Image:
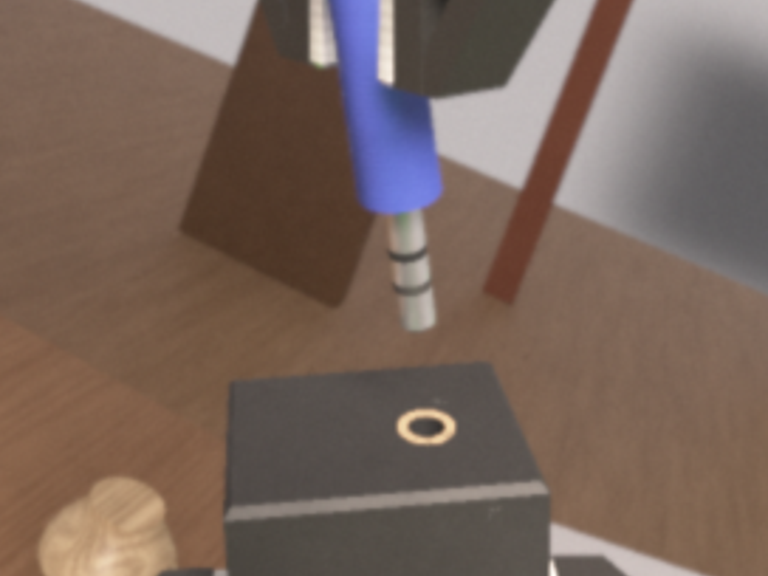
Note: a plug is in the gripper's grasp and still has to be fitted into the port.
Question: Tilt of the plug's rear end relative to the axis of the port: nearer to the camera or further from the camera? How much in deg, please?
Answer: Nearer, 6°
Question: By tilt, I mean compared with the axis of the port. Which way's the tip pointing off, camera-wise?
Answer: Away from the camera.
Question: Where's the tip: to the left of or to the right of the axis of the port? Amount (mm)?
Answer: Left, 0.6 mm
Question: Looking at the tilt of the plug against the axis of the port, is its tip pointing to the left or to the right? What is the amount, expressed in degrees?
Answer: Right, 5°
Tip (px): [417, 324]
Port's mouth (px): [426, 426]
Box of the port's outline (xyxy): [407, 415, 445, 438]
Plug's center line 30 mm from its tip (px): [376, 25]
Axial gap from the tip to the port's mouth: 11.3 mm
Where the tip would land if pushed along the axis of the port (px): [420, 431]
